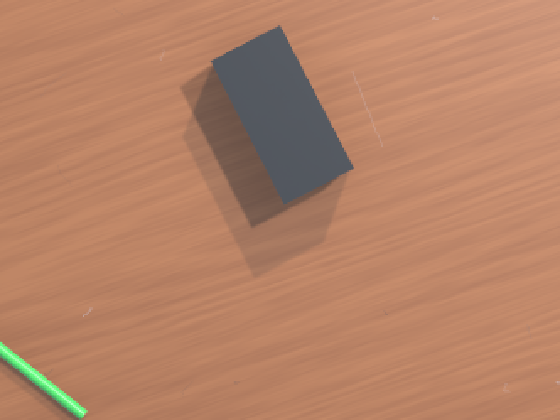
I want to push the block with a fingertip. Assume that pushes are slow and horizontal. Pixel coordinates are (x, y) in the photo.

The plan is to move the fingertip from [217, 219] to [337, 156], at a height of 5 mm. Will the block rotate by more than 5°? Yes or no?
Yes

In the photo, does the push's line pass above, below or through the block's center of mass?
Below it

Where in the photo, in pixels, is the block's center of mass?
[282, 114]
